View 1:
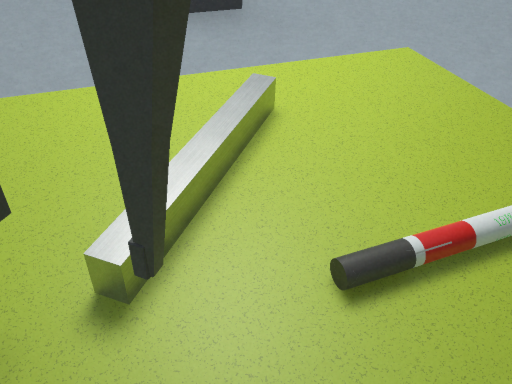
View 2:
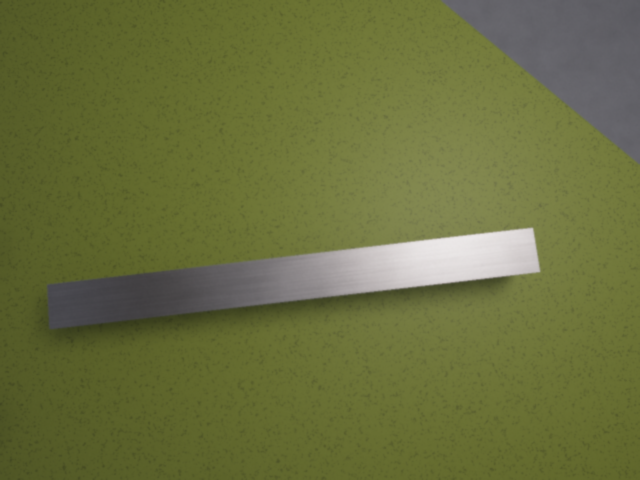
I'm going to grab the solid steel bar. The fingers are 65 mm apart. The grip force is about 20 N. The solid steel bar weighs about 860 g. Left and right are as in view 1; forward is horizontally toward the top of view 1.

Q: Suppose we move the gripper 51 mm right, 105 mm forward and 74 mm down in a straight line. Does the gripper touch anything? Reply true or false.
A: true
